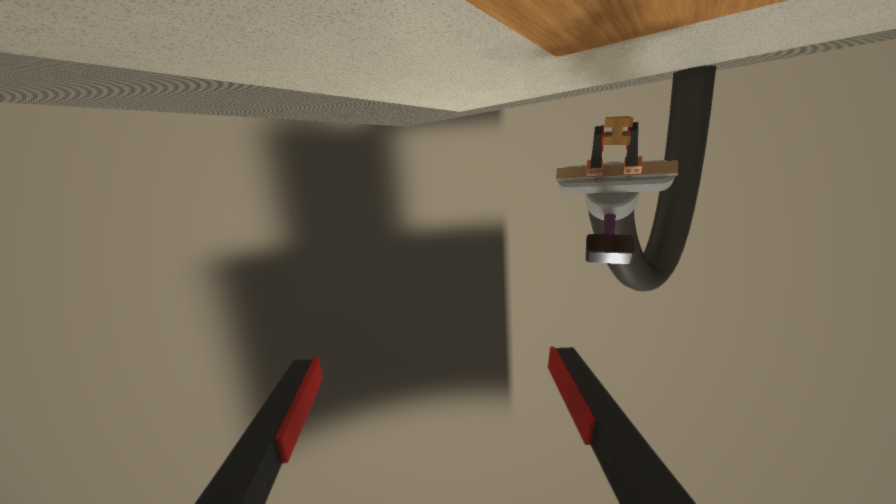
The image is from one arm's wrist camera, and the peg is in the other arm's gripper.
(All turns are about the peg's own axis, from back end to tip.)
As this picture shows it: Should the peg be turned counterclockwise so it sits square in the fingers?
yes
